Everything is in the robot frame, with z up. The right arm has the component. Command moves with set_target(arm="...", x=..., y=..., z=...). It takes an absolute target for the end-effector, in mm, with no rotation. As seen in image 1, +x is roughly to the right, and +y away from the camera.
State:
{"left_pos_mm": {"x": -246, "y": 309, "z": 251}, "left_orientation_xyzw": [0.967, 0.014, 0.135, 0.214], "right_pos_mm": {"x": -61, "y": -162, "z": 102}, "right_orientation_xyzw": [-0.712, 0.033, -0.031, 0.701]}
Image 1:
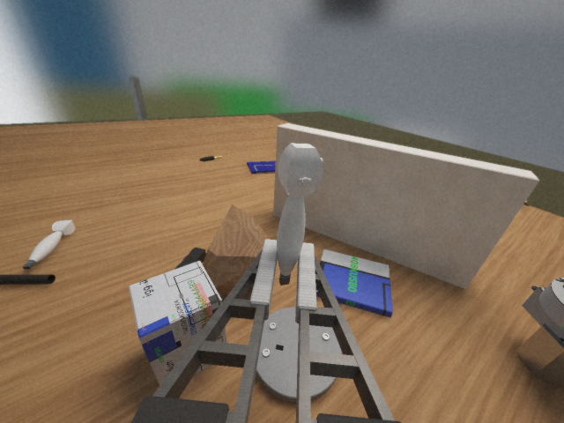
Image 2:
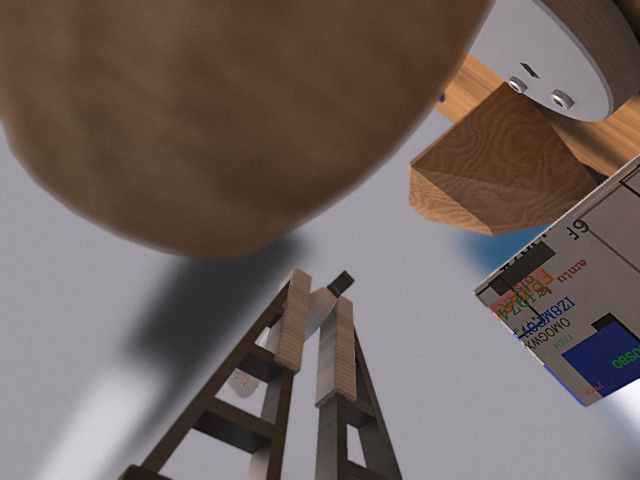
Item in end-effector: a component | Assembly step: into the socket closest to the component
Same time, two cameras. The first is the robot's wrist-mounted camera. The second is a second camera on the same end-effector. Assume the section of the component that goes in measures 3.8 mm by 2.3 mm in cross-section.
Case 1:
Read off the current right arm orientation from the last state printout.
[-0.712, 0.033, -0.031, 0.701]

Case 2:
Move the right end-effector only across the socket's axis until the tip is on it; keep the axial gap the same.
set_target(arm="right", x=-60, y=-158, z=102)
